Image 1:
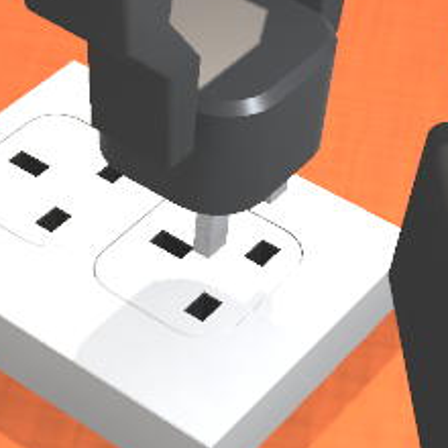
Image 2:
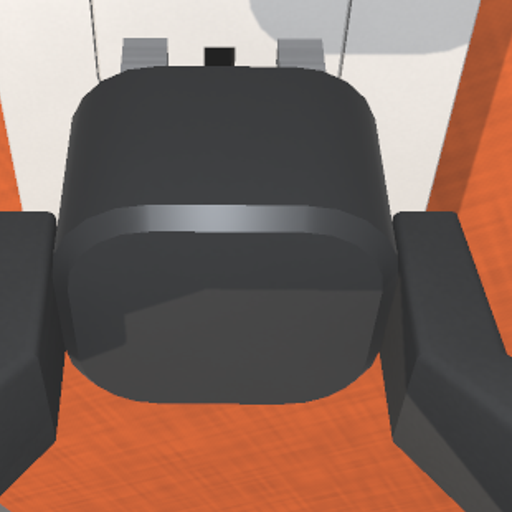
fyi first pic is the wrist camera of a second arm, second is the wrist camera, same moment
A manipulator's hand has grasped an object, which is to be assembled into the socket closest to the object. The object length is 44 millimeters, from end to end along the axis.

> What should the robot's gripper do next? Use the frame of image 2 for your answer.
It's lined up and straight, so slide it straight in.
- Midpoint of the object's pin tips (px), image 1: (204, 201)
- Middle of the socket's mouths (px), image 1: (198, 259)
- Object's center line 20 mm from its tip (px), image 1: (211, 128)
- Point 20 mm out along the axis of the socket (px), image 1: (205, 192)
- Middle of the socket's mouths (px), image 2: (220, 32)
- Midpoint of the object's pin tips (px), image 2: (221, 100)
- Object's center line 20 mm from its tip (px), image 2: (222, 192)
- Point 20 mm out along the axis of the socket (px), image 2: (221, 111)
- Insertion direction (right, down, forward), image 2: [0.00, -0.78, 0.62]
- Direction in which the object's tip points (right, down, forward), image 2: [0.01, -0.78, 0.62]
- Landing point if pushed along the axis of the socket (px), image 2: (219, 32)
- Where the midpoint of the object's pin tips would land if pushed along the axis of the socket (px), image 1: (198, 259)
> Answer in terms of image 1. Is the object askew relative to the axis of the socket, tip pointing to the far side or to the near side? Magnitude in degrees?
0°
